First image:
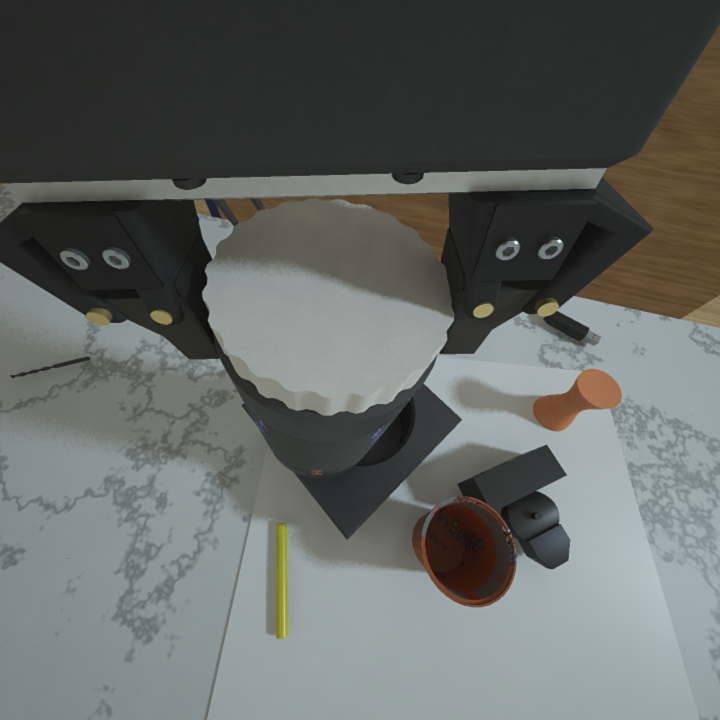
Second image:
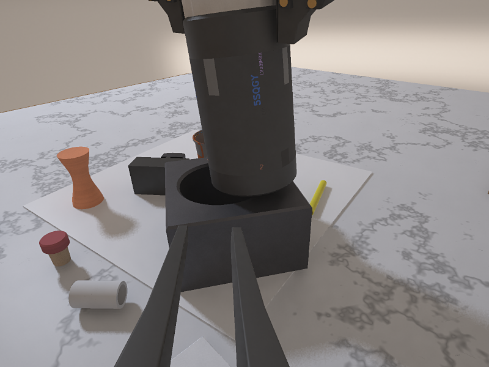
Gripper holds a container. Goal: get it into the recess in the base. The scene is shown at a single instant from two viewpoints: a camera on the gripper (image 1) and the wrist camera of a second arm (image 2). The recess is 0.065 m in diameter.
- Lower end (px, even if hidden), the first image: (321, 421)
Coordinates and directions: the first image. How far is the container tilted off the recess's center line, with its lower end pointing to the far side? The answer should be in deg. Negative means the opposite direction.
0
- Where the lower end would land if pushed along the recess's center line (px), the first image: (321, 423)
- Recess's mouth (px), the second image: (221, 180)
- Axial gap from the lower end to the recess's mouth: 4 mm
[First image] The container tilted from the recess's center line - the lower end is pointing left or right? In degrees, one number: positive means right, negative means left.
-5
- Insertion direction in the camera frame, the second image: [0.04, 0.87, 0.49]
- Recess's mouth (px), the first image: (360, 408)
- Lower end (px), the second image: (254, 177)
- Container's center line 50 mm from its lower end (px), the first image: (324, 390)
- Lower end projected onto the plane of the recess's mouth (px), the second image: (254, 181)
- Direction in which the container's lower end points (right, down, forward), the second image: [0.12, 0.89, 0.44]
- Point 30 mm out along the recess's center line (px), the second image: (218, 144)
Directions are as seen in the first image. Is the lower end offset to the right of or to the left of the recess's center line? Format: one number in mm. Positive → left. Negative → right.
24
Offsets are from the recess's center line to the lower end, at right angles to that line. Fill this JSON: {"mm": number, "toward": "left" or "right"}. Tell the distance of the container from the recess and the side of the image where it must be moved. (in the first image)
{"mm": 24, "toward": "right"}
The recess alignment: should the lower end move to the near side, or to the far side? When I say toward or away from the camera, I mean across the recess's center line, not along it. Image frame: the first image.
Far side
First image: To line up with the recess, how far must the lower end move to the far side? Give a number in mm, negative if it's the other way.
8
